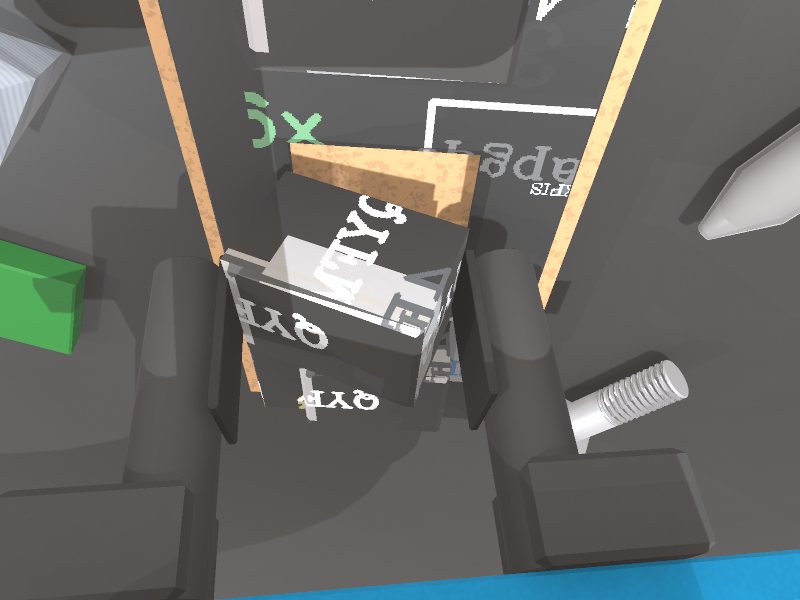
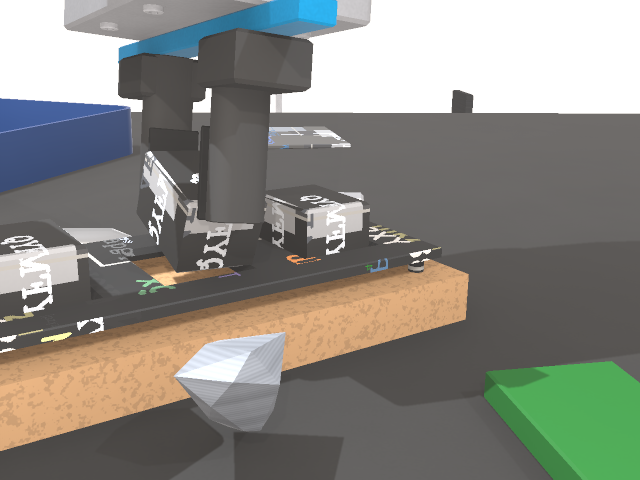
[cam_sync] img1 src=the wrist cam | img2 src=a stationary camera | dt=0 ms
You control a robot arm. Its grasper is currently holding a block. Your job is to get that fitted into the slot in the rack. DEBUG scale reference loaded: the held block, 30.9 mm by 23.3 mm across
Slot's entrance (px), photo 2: (184, 259)
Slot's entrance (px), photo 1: (382, 211)
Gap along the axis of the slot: 5.5 mm
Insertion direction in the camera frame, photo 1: [0.04, -0.77, 0.63]
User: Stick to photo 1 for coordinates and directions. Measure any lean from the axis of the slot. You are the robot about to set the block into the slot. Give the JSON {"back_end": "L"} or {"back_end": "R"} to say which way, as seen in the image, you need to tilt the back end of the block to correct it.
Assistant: {"back_end": "R"}
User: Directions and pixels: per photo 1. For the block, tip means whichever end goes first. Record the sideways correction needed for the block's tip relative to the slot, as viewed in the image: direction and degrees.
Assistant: Left, 18°
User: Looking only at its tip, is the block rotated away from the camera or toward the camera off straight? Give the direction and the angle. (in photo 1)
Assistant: Toward the camera, 5°
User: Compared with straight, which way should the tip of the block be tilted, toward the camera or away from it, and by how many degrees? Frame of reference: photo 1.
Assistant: Away from the camera, 5°
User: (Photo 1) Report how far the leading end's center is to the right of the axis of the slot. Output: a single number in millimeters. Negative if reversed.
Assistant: -0.5
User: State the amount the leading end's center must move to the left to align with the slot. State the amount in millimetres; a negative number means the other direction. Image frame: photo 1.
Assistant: -0.5
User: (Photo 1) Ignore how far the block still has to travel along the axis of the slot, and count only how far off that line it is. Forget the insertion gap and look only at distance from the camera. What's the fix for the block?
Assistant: Move it toward the camera.
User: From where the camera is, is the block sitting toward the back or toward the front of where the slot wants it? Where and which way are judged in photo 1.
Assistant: back
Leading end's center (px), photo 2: (192, 240)
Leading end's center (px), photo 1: (376, 243)
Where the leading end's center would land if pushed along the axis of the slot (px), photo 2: (193, 258)
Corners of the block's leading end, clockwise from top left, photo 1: (294, 172), (464, 226), (448, 306), (305, 257)
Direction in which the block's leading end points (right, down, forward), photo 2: [-0.25, 0.85, 0.47]
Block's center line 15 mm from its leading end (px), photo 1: (340, 309)
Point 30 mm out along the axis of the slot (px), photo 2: (180, 157)
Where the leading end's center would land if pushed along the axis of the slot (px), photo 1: (378, 221)
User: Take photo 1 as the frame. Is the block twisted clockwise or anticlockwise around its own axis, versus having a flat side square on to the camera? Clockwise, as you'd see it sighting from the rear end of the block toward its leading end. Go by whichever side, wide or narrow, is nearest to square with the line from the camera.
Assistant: Anticlockwise
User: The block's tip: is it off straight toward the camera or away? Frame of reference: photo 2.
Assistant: Away, by 16°.
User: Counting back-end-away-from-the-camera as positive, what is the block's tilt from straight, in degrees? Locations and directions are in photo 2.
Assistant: -16 degrees
